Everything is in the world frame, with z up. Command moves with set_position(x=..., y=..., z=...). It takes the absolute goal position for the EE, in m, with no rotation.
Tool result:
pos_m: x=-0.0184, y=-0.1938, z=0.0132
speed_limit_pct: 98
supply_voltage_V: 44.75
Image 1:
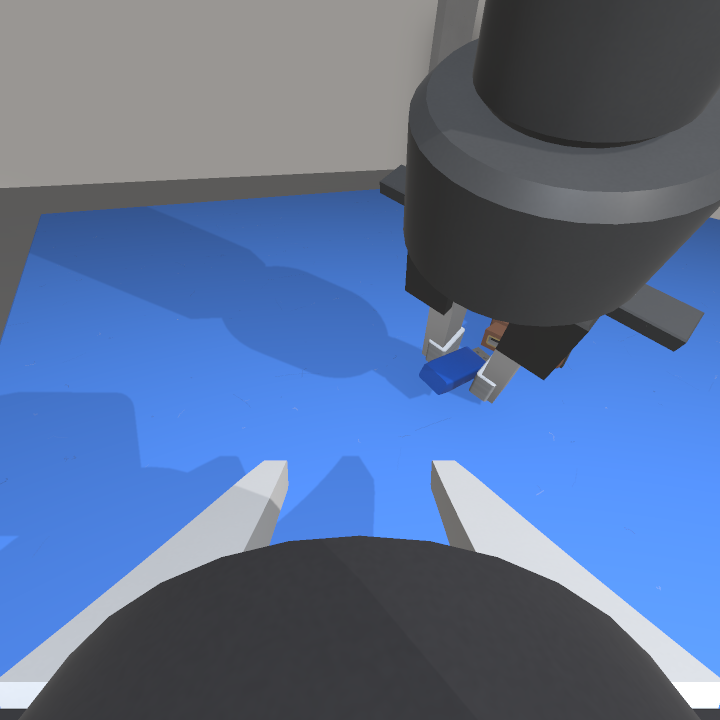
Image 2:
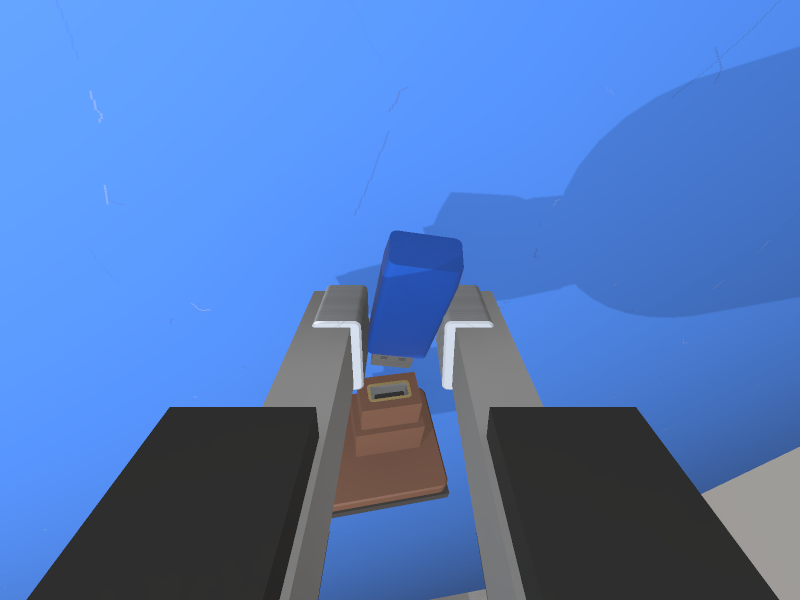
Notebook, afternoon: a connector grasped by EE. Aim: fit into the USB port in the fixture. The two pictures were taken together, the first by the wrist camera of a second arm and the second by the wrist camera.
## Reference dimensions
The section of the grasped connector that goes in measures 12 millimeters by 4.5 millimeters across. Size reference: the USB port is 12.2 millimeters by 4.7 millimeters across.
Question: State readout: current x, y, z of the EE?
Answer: x=-0.0184, y=-0.1938, z=0.0132

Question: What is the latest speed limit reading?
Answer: 98%

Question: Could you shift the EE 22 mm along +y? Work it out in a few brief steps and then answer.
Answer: Now at x=-0.0184, y=-0.1938, z=0.0132
Move by x=0.0000, y=0.0220, z=0.0000
x: -0.0184 + 0.0000 = -0.0184
y: -0.1938 + 0.0220 = -0.1718
z: 0.0132 + 0.0000 = 0.0132
Answer: set_position(x=-0.0184, y=-0.1718, z=0.0132)
